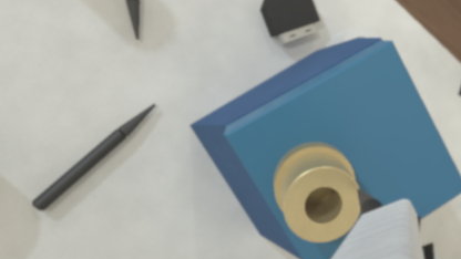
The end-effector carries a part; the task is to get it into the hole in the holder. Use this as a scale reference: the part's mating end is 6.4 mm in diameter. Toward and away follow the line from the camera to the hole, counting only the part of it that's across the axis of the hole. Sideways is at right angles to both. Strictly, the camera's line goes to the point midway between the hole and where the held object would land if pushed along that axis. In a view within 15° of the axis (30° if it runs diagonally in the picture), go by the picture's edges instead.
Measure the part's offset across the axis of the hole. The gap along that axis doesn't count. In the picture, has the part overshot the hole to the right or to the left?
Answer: It has overshot to the right.
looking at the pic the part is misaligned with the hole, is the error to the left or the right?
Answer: to the right
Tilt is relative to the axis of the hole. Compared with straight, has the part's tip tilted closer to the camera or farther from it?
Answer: Farther from the camera.
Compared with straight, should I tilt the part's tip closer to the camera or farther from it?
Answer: Closer to the camera.
